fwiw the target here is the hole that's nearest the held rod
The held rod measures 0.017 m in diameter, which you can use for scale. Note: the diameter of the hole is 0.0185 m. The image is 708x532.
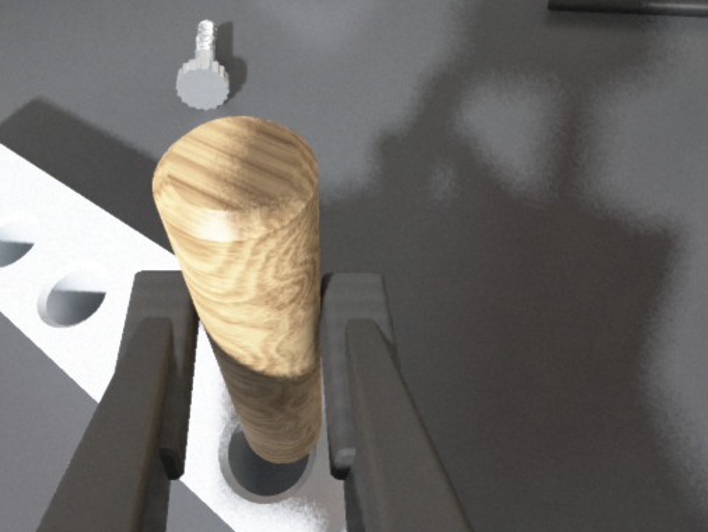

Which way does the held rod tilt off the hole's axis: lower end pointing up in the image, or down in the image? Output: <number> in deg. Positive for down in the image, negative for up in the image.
0.8
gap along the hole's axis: 3.6 mm
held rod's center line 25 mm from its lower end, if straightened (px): (260, 383)
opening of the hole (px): (266, 447)
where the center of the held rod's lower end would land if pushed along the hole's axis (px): (285, 428)
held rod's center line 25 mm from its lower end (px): (274, 380)
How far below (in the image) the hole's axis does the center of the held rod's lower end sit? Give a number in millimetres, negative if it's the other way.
-3.7
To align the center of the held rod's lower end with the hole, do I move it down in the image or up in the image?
down
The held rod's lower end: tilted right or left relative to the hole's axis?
left
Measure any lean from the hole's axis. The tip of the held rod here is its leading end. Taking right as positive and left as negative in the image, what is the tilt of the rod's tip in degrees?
-6.0°
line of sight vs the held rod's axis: 17.3 degrees
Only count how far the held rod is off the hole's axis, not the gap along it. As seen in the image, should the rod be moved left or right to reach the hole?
Left
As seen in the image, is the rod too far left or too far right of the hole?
Too far right
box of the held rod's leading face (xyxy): [253, 394, 312, 455]
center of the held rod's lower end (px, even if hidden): (282, 424)
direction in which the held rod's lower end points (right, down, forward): [0.07, 0.63, 0.77]
